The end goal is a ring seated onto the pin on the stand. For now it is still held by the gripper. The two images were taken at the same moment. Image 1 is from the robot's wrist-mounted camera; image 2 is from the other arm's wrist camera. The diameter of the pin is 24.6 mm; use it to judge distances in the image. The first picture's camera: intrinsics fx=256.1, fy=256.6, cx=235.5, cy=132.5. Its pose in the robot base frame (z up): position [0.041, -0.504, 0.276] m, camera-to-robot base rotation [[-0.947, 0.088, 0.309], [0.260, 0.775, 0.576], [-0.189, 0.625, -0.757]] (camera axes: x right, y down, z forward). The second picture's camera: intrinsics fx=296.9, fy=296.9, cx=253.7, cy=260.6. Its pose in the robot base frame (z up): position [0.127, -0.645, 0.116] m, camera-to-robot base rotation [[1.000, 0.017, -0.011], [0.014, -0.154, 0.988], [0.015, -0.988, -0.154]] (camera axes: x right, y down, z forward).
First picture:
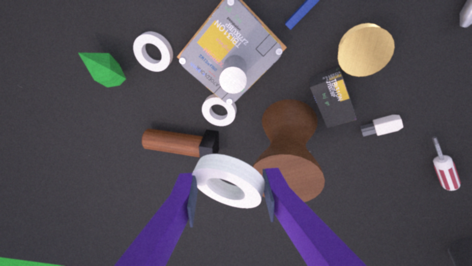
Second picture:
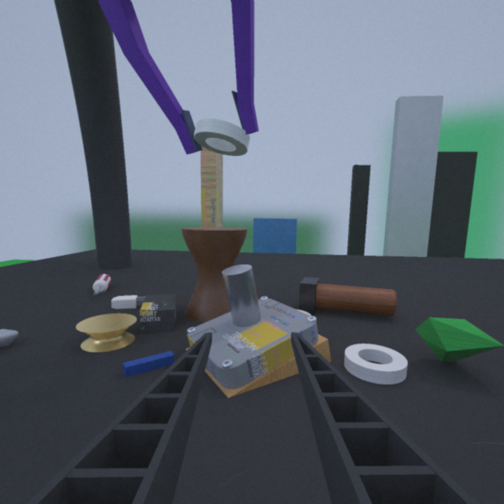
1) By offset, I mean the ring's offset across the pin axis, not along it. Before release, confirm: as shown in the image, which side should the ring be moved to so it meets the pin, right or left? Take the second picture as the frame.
Left
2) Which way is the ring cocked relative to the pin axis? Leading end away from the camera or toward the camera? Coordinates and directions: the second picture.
toward
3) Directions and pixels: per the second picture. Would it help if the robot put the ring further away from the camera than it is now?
No
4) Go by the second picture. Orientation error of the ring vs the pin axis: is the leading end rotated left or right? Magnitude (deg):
left, 24°
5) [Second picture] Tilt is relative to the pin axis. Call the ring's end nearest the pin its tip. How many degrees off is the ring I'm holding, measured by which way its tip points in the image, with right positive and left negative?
-24°
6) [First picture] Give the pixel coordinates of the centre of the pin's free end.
(233, 80)
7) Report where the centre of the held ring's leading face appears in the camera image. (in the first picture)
(231, 175)
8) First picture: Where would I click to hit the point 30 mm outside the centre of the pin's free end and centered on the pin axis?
(231, 92)
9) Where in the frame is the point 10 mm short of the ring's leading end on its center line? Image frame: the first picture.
(225, 189)
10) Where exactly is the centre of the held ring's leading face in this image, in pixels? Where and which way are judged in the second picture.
(220, 144)
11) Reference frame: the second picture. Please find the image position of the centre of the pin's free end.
(236, 269)
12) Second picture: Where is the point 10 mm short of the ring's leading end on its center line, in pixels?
(223, 132)
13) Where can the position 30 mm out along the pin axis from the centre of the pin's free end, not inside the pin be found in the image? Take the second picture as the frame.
(229, 233)
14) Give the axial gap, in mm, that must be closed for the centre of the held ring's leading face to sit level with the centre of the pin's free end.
97.8 mm
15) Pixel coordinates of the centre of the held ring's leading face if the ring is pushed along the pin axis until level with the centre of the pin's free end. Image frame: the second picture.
(243, 258)
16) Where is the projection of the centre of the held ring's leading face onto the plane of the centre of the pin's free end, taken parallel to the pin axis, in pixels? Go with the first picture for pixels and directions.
(236, 110)
